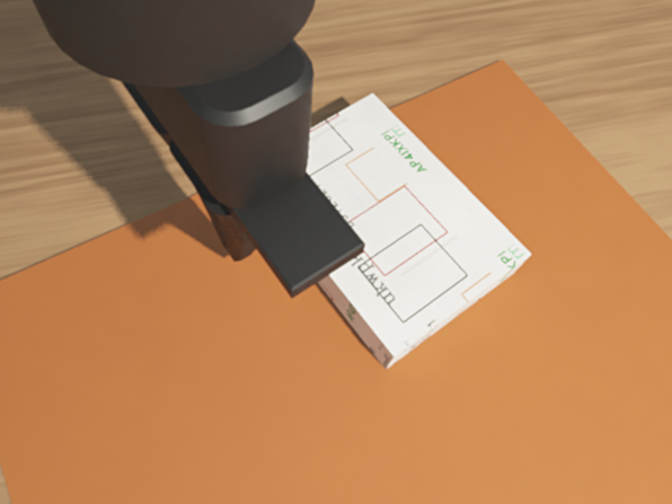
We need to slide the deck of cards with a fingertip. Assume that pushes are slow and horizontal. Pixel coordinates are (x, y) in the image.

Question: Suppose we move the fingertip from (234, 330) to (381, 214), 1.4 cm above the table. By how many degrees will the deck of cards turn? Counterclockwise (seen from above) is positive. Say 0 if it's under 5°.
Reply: 0
